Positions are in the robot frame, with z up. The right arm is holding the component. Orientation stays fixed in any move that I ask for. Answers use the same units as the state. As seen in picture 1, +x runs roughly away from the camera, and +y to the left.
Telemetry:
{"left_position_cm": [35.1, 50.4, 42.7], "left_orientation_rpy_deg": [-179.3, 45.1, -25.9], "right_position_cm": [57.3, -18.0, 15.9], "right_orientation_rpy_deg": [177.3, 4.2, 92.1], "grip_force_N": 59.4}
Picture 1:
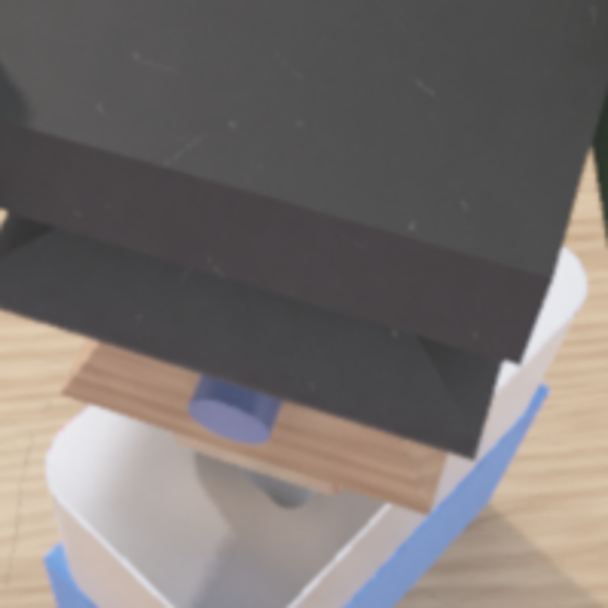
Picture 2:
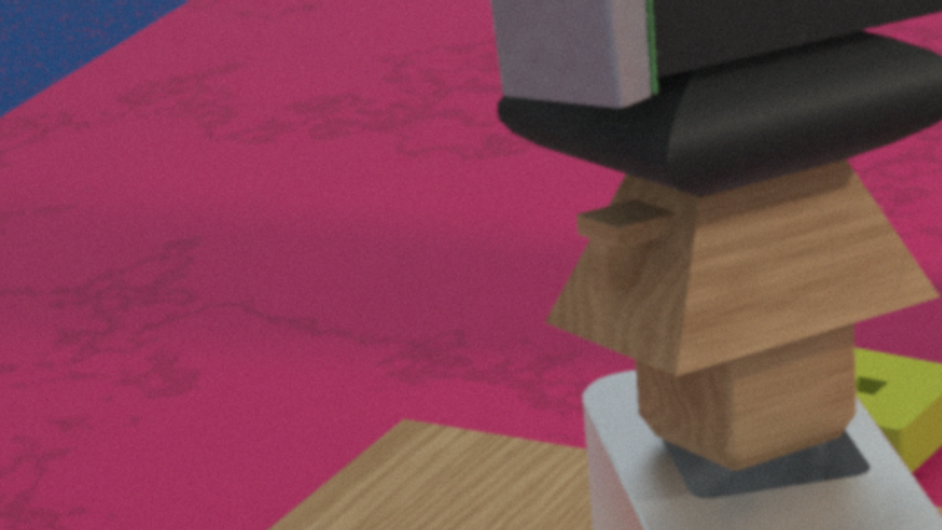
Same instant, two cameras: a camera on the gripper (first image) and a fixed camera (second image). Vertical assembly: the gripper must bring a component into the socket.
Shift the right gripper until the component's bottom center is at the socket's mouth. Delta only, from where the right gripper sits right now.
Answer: [0.3, 0.0, -0.1]
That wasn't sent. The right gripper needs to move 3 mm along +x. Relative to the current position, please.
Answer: [0.3, 0.0, 0.0]
